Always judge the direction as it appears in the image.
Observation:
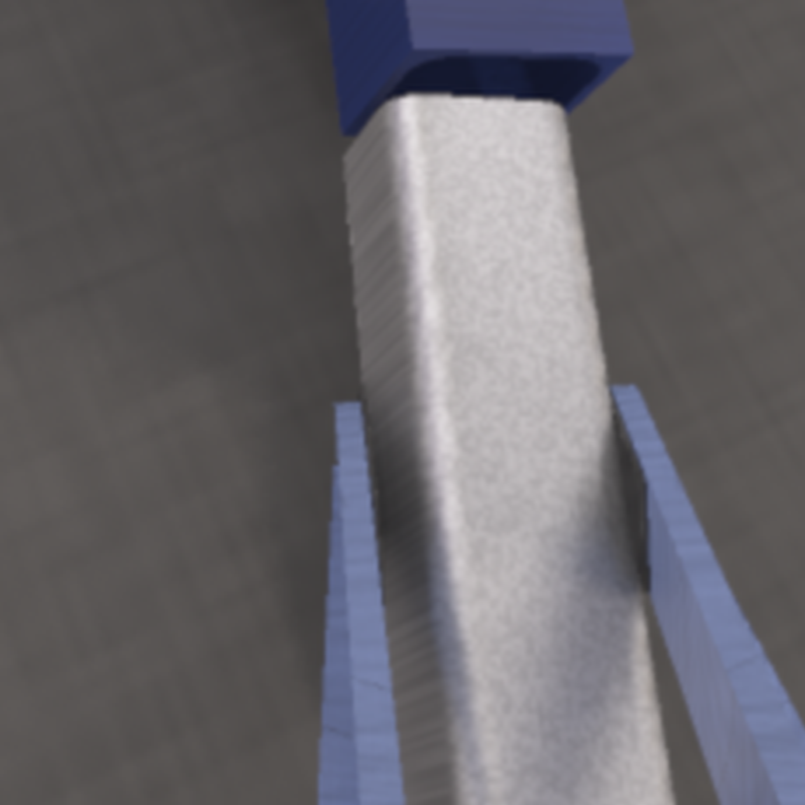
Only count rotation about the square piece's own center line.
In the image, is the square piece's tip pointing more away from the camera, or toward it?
Away

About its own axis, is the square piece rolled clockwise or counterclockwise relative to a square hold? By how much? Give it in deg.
17° clockwise
